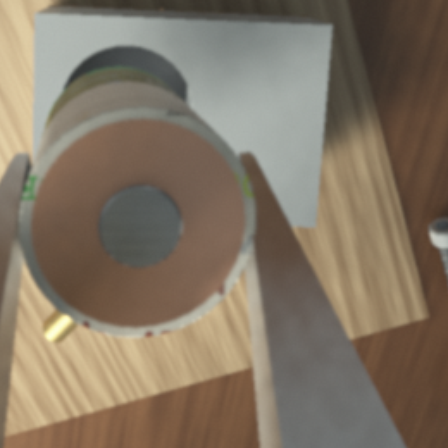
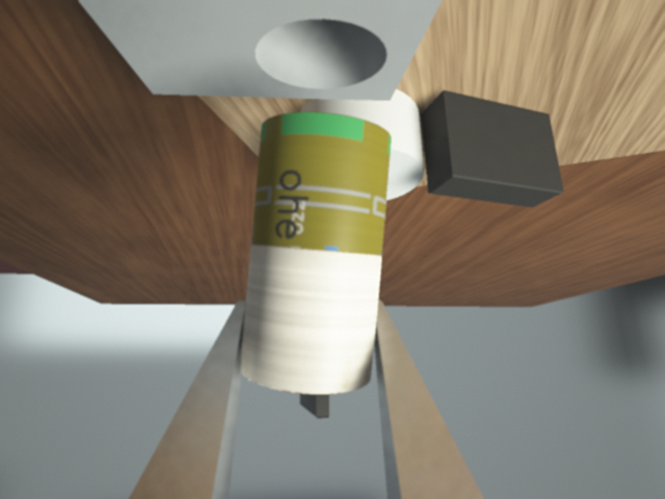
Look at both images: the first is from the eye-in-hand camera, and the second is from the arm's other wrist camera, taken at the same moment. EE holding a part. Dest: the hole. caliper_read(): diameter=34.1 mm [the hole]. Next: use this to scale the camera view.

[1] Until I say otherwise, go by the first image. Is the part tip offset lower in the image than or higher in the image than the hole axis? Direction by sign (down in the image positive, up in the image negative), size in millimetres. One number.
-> 1.8

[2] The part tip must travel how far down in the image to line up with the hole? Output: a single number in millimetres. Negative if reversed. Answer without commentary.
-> -1.8

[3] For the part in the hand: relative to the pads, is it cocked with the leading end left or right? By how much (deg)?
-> 5° left

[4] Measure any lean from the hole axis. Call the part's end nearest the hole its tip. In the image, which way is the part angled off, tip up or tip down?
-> Tip down

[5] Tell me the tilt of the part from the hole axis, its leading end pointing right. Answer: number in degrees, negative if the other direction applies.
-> -5
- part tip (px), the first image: (118, 139)
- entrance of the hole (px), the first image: (126, 111)
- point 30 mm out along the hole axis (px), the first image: (122, 142)
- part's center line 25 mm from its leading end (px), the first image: (124, 164)
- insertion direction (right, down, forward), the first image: [-0.03, -0.16, 0.99]
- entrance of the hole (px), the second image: (321, 59)
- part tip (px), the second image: (326, 133)
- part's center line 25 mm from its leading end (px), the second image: (318, 231)
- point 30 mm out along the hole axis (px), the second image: (321, 172)
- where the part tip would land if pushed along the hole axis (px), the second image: (326, 55)
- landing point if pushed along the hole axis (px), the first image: (121, 118)

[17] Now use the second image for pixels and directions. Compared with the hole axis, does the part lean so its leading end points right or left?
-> right

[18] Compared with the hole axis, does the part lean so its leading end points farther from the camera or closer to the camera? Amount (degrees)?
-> 3° closer

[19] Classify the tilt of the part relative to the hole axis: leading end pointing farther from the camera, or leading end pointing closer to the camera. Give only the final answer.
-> closer

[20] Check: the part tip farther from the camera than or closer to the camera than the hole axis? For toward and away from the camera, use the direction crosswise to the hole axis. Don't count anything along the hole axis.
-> closer

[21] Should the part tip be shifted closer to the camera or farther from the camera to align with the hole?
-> farther
